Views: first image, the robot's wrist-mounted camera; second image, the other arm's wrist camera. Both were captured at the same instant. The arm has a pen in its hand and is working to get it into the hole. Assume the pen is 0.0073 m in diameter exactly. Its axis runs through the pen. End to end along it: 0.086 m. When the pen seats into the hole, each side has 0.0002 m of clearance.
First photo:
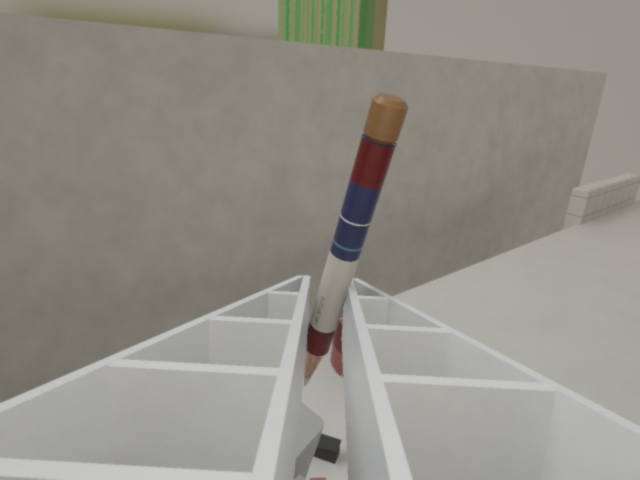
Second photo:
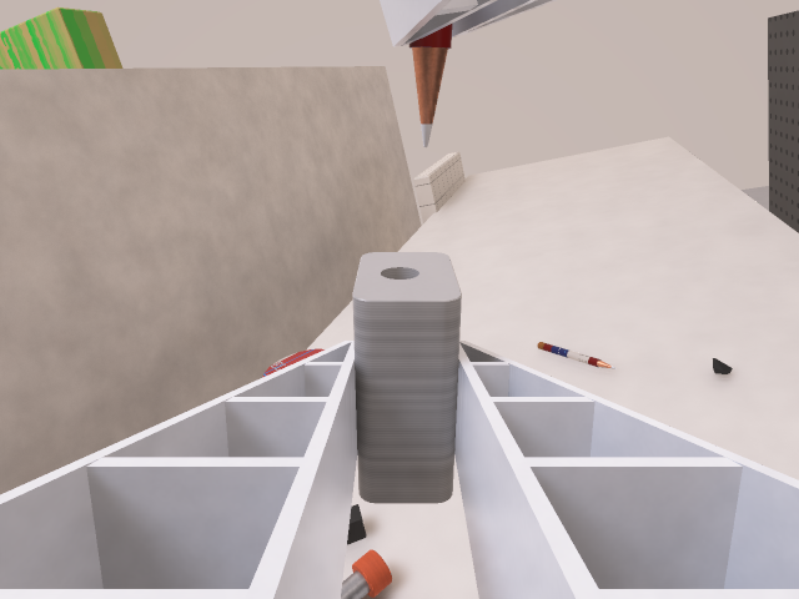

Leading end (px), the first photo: (304, 385)
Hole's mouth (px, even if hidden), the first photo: (274, 430)
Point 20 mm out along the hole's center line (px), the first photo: (285, 389)
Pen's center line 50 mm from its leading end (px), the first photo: (346, 248)
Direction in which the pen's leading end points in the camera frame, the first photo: [-0.21, 0.83, 0.51]
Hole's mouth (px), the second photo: (399, 273)
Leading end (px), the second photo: (425, 147)
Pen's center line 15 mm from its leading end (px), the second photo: (429, 59)
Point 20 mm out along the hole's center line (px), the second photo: (400, 170)
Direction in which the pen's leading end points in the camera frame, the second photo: [-0.03, 0.92, 0.38]
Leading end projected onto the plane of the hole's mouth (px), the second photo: (423, 269)
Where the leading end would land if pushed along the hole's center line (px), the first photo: (290, 436)

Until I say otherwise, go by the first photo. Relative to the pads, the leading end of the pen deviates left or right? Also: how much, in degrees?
Left, 10 deg

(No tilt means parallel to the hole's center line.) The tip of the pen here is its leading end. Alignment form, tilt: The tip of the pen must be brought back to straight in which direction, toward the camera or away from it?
The tip must be brought back 3° toward the camera.

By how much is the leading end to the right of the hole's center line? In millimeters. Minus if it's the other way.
5.2
